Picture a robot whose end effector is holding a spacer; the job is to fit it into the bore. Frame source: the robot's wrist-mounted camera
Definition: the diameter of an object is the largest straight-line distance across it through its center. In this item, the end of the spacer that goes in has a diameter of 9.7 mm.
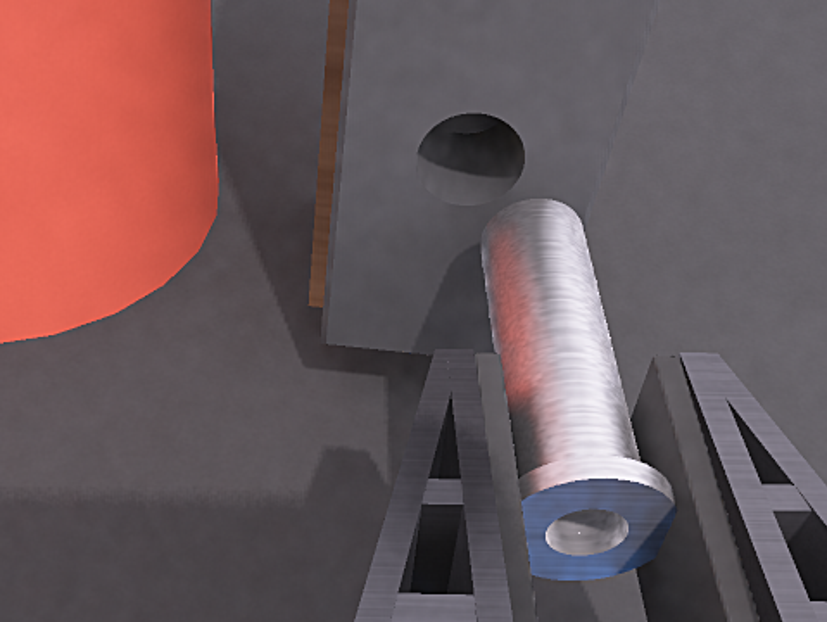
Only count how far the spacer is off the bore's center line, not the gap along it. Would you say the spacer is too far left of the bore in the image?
No
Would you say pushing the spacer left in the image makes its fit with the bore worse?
No
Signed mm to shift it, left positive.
5 mm
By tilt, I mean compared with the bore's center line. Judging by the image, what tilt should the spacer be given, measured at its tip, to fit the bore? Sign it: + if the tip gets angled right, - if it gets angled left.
4°
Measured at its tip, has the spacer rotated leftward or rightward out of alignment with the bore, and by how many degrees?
Leftward, 4°
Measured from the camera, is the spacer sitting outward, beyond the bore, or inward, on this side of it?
Outward
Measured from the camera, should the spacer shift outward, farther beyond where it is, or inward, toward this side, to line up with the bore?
Inward
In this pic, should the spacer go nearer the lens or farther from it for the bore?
Nearer
